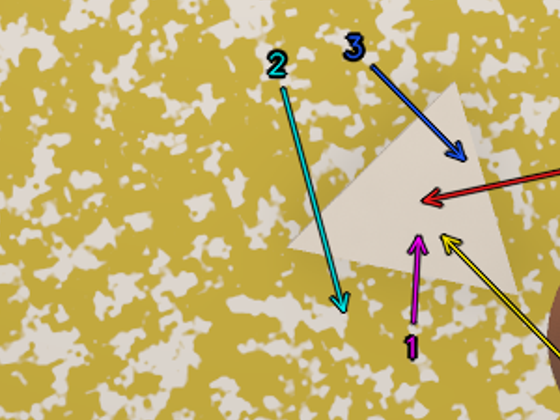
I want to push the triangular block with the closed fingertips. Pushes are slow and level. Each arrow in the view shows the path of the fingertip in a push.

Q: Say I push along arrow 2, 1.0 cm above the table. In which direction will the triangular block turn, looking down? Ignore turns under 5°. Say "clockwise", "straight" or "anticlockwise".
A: anticlockwise

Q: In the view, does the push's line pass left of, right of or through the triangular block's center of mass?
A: Left of it

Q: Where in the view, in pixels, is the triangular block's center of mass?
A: (419, 205)

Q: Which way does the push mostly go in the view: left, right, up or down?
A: down

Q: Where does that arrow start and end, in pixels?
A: From (283, 88) to (343, 310)
